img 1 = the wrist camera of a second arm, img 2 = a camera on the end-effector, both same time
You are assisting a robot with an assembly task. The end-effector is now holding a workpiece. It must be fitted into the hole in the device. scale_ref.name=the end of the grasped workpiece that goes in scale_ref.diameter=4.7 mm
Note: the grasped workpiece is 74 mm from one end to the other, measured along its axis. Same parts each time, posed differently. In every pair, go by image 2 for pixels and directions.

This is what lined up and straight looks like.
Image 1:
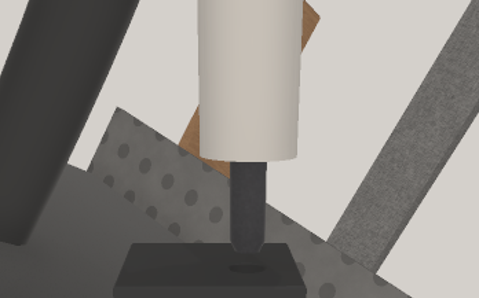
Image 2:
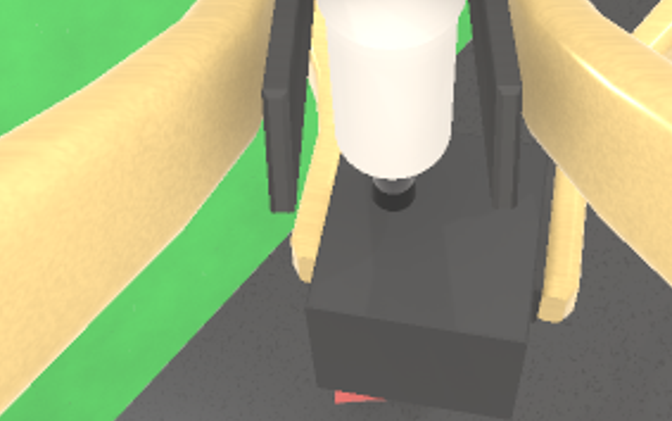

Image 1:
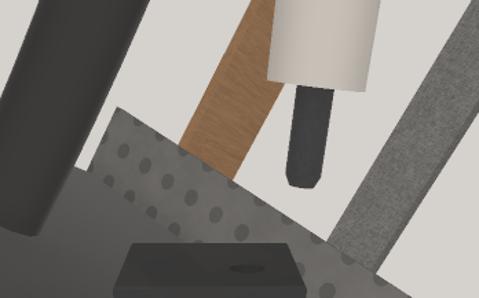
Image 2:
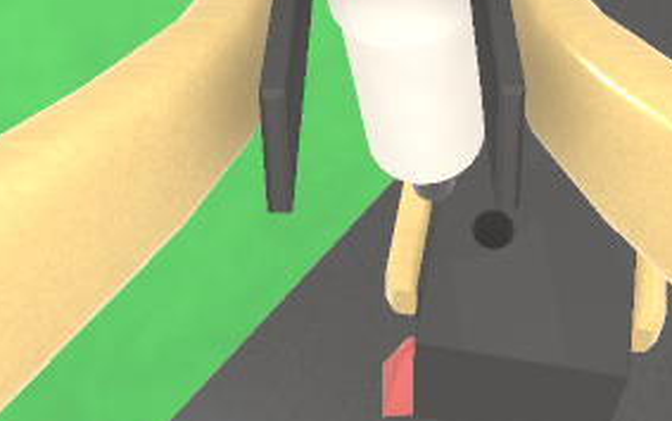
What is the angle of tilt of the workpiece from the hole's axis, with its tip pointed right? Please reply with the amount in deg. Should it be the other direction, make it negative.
6

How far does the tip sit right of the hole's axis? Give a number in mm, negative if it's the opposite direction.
-7.2

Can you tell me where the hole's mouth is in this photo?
[493, 228]

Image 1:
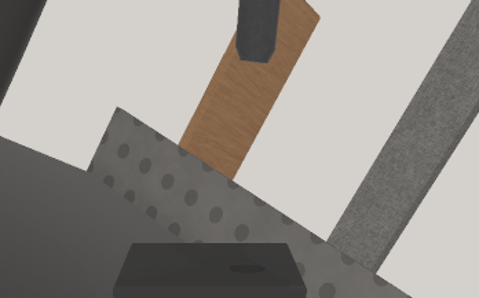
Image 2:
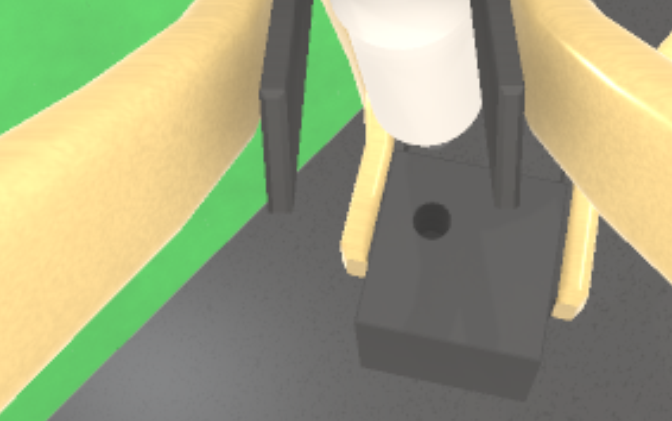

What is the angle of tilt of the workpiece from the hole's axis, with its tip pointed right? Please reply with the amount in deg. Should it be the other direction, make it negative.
6

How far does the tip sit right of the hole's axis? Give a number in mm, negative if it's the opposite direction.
-0.1

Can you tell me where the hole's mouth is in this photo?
[432, 220]

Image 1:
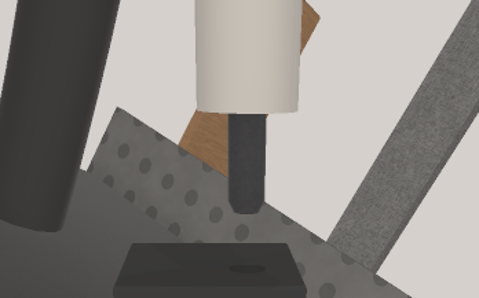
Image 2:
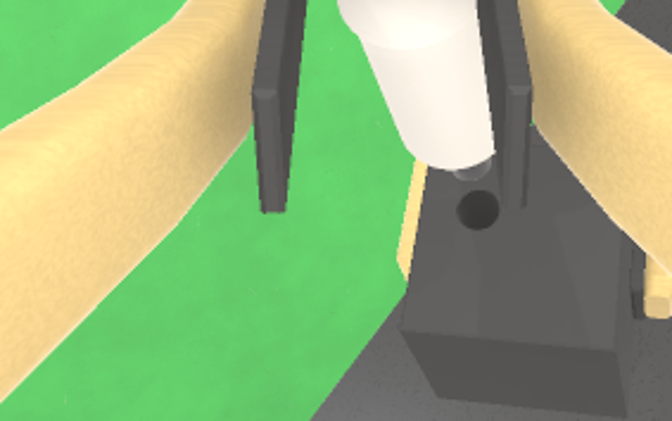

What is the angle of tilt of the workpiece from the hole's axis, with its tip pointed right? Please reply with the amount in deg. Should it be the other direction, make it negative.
0

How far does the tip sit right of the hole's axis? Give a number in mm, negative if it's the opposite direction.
0.9

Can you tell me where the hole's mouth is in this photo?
[478, 209]

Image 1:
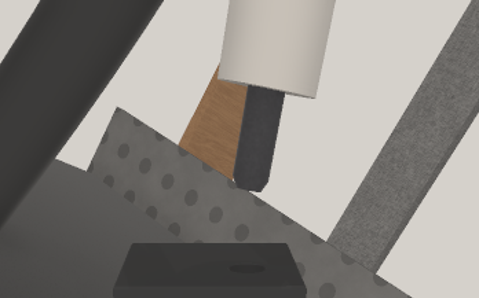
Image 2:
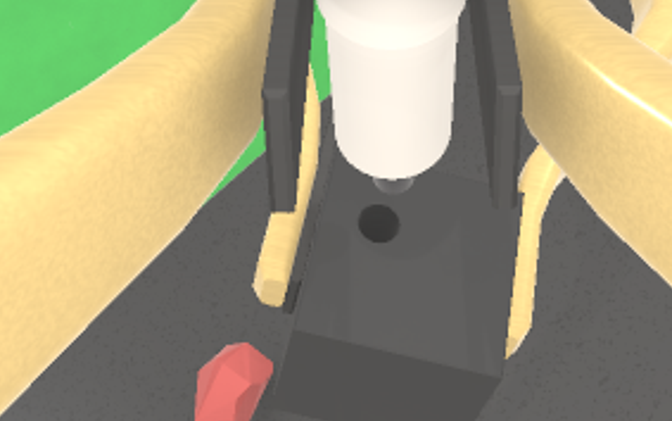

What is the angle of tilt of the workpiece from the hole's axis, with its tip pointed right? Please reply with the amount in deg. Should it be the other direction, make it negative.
10

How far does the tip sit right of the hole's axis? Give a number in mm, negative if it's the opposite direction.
-0.1

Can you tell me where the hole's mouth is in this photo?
[379, 222]
